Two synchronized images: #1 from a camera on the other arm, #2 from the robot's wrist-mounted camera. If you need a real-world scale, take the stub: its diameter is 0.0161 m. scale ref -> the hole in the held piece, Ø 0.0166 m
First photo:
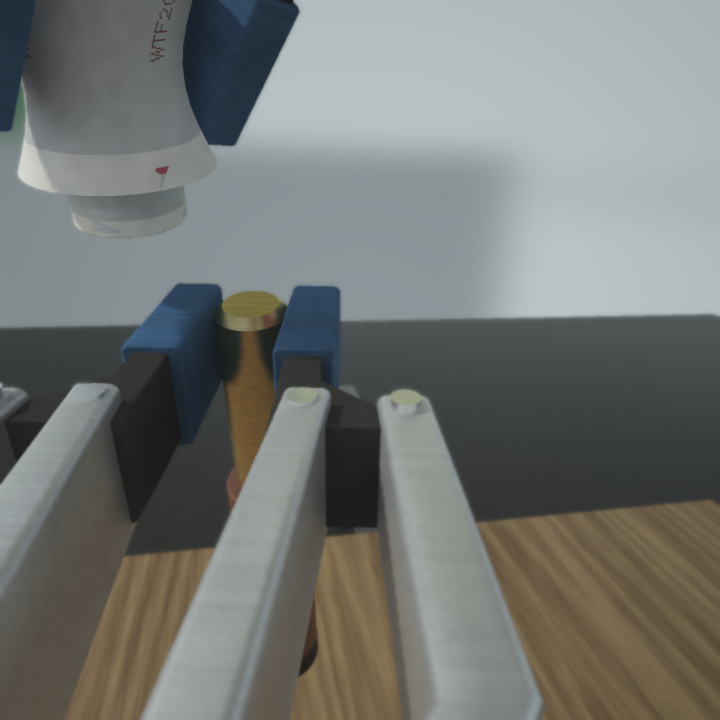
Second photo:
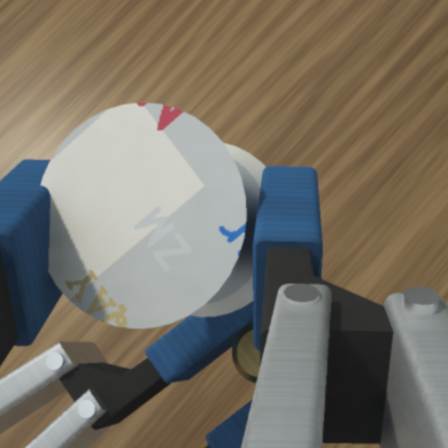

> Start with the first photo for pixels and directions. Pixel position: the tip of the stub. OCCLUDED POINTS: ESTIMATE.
(250, 303)
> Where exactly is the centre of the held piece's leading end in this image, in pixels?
(132, 217)
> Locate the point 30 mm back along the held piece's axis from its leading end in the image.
(103, 64)
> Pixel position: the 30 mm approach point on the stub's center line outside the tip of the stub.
(235, 159)
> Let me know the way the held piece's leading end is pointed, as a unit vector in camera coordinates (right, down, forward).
[-0.04, 0.82, 0.57]
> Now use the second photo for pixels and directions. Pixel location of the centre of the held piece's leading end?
(220, 232)
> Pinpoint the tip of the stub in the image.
(260, 352)
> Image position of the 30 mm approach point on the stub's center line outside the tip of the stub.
(222, 364)
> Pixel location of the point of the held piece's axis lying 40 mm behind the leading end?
(148, 217)
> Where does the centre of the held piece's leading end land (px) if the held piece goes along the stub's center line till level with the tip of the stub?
(237, 237)
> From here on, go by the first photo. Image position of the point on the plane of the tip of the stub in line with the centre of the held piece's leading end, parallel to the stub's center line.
(144, 274)
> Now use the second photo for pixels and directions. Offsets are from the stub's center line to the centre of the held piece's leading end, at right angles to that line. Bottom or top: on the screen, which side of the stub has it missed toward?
top
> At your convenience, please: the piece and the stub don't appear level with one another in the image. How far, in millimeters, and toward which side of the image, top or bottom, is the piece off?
Toward the top, 29.1 mm
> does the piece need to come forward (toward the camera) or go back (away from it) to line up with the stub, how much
forward, 7.0 mm
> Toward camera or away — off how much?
7.0 mm away from the camera.
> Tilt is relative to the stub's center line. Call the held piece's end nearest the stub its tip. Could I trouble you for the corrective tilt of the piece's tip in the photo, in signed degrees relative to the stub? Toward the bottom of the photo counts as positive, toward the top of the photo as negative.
+2°
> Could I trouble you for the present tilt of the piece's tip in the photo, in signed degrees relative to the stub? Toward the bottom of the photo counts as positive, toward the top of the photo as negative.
-2°
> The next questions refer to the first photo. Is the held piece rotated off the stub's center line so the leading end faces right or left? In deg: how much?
left, 1°
